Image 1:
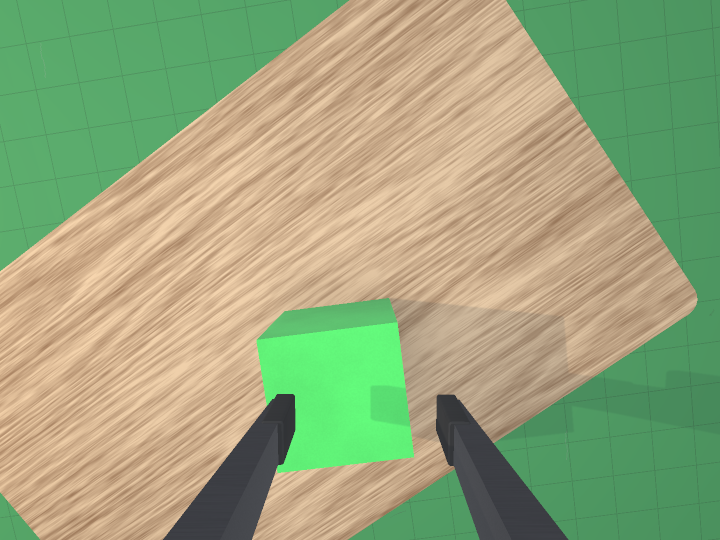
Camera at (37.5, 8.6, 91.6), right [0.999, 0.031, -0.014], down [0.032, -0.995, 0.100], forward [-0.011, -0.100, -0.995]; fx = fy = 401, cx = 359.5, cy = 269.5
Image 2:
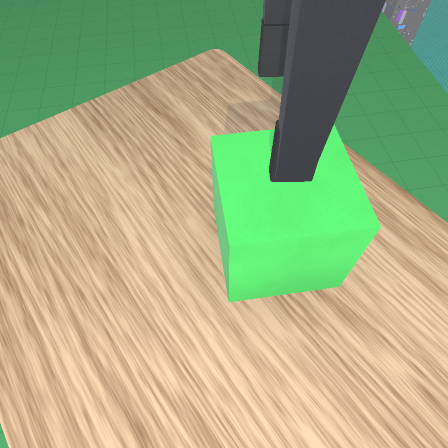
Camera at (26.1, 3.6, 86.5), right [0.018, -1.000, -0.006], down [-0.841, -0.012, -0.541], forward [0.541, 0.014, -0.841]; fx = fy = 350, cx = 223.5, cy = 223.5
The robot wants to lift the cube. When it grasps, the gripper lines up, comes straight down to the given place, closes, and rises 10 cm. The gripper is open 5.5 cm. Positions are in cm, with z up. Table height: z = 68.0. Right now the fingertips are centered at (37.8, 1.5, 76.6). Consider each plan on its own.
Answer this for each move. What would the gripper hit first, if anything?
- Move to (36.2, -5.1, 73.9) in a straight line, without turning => Nothing
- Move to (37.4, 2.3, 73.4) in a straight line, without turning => The cube
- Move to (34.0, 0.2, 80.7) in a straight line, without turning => Nothing
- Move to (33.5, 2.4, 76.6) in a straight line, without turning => Nothing
